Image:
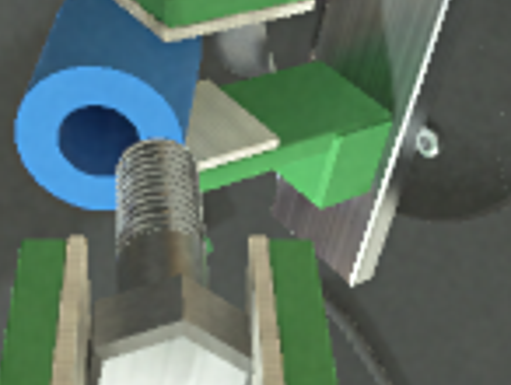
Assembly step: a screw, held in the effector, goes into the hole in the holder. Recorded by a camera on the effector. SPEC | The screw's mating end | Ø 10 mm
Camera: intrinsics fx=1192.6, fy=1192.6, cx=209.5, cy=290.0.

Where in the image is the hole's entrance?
(99, 141)
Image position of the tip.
(157, 170)
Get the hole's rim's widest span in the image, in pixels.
85
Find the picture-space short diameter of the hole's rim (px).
70
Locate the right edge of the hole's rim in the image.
(140, 152)
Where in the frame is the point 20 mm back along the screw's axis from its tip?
(162, 274)
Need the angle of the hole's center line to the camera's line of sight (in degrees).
34
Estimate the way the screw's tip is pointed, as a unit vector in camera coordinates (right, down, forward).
[-0.06, -0.64, 0.77]
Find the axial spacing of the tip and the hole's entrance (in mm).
9.7
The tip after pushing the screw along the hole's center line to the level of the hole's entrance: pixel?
(166, 127)
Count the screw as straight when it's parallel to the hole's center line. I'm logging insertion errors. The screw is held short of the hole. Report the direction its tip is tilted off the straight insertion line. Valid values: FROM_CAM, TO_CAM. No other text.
FROM_CAM
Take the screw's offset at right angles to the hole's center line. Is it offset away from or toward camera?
Toward
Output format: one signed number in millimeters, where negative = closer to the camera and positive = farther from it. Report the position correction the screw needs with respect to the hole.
4.7
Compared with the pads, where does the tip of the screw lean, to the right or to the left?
left
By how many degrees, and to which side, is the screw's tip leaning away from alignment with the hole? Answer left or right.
8 degrees, left
